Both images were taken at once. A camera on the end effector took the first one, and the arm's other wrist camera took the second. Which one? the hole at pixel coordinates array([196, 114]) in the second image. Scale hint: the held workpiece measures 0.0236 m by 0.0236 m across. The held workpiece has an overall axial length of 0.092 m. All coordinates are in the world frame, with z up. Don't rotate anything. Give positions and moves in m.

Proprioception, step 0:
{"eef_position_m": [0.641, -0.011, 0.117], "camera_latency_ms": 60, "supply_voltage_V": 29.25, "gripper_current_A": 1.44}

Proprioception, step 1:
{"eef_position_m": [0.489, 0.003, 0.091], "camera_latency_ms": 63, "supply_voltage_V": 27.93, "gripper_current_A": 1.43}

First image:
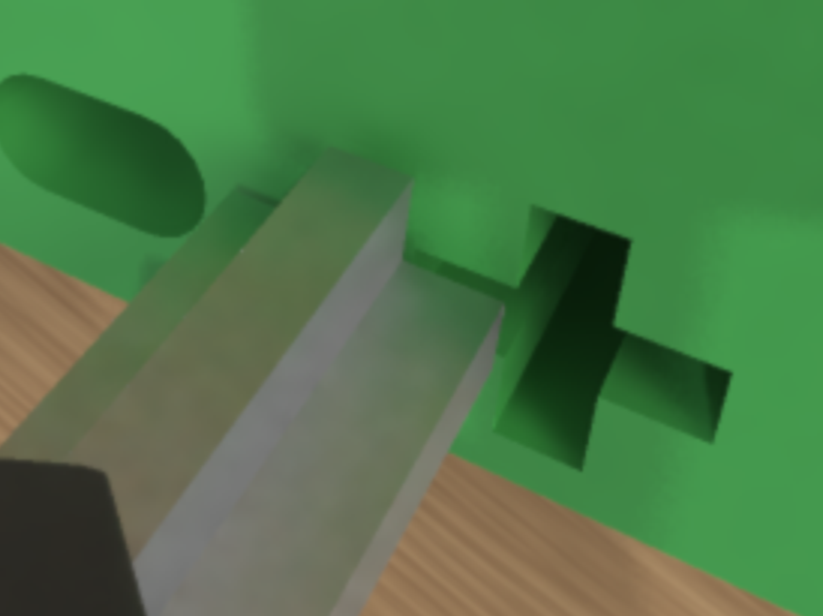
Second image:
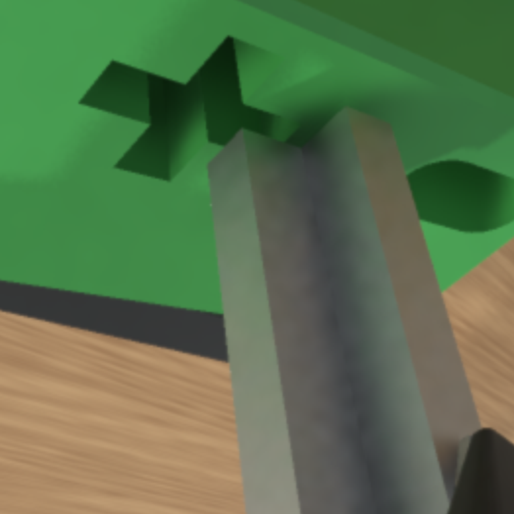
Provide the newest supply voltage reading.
27.93 V
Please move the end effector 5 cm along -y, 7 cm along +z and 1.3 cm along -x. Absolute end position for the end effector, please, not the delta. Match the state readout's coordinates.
[0.476, -0.047, 0.161]
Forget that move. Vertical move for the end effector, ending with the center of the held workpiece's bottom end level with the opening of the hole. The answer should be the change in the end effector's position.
[0.000, 0.000, -0.002]
